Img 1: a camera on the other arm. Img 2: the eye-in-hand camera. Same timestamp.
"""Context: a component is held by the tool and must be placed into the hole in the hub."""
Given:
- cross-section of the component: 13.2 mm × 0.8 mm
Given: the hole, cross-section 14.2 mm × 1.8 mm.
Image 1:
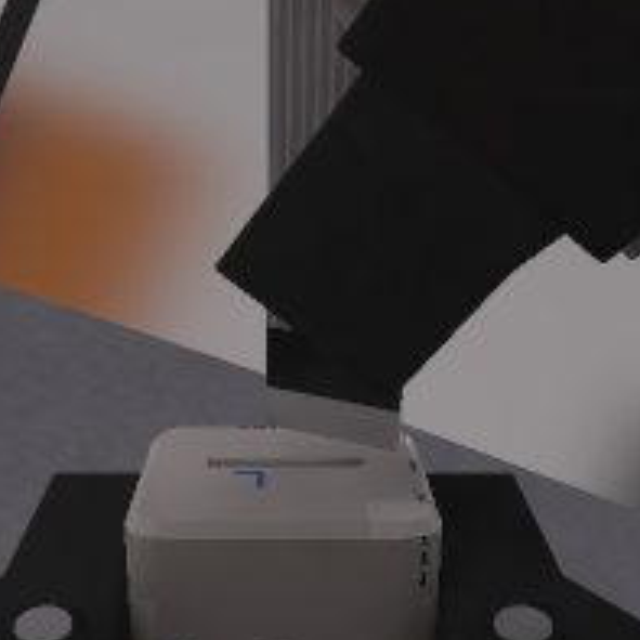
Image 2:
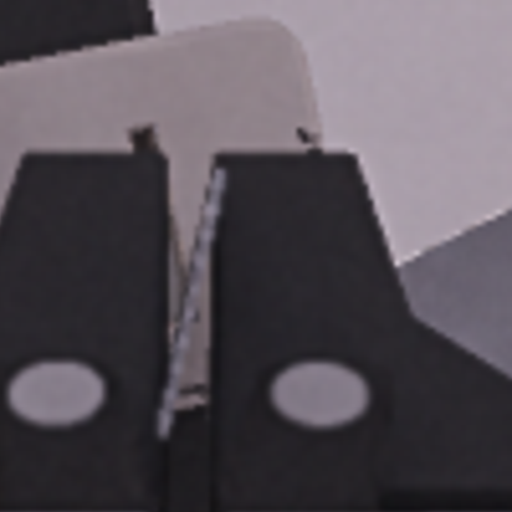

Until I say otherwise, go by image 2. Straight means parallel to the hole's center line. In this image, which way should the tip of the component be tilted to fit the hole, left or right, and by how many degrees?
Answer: Left, 9 degrees
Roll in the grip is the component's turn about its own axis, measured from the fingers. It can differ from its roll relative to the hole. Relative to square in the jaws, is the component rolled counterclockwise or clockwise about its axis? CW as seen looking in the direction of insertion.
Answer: Clockwise
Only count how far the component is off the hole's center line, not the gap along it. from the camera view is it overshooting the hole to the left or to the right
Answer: to the right
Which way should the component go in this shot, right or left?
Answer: It should go left.
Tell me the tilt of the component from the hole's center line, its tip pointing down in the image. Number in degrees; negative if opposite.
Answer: -2
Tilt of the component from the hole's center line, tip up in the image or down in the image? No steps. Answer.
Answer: Up
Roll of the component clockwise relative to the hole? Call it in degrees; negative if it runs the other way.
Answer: +25
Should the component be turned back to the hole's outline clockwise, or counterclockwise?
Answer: counterclockwise
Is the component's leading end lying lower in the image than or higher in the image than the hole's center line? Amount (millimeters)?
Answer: Lower, 3.9 mm
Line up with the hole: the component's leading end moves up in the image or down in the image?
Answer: Up
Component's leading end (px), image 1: [331, 436]
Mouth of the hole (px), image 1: [286, 462]
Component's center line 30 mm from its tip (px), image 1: [339, 117]
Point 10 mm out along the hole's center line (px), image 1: [286, 357]
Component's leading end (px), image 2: [190, 281]
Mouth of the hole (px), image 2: [163, 226]
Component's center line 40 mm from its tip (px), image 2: [191, 301]
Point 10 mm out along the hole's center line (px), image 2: [184, 219]
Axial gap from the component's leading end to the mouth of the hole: 2.3 mm
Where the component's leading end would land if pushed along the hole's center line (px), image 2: [185, 281]
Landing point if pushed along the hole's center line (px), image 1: [331, 459]
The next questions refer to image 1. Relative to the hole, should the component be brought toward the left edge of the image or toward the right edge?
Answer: It should be brought toward the left edge.
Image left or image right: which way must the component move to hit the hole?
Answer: Image left
